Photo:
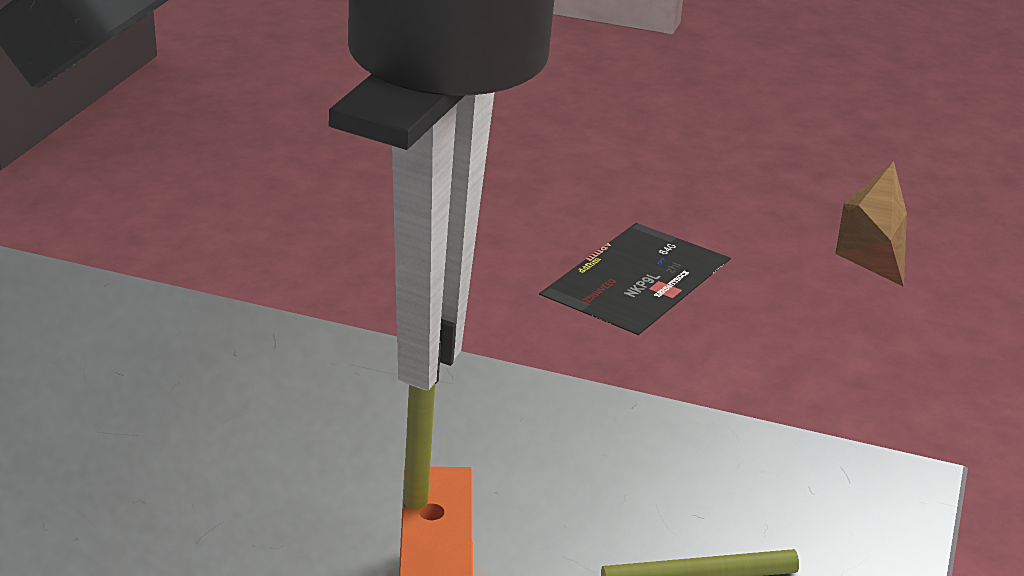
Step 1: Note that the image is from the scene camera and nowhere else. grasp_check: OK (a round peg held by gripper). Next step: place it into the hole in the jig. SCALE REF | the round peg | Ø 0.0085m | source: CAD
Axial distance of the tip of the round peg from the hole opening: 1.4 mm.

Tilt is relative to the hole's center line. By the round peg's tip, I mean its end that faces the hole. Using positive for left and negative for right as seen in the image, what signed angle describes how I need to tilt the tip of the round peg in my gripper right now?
-2°
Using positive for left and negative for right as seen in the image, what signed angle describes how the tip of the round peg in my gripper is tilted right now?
2°
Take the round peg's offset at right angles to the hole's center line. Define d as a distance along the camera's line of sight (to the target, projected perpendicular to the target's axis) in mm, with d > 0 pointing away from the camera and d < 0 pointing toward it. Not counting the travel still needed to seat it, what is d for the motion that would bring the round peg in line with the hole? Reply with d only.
-4.1
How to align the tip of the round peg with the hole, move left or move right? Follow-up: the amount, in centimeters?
right, 0.55 cm
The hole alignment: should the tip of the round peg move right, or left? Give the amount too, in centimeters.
right, 0.55 cm
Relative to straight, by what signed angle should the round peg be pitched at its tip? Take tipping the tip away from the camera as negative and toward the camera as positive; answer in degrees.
+3°
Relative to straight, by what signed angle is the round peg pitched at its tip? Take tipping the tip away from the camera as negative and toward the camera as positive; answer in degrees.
-3°
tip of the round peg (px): (415, 500)
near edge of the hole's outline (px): (431, 520)
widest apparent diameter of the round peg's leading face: 25 px
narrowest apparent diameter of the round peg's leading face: 17 px
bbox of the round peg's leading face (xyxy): [403, 492, 428, 509]
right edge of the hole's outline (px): (444, 511)
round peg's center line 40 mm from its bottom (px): (420, 409)
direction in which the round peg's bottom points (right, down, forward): [-0.08, 0.82, 0.57]
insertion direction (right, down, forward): [-0.04, 0.85, 0.53]
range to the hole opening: 53.9 cm
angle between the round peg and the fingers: 0°
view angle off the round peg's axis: 47°
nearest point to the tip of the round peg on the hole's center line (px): (431, 508)
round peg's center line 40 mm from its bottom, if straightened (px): (416, 405)
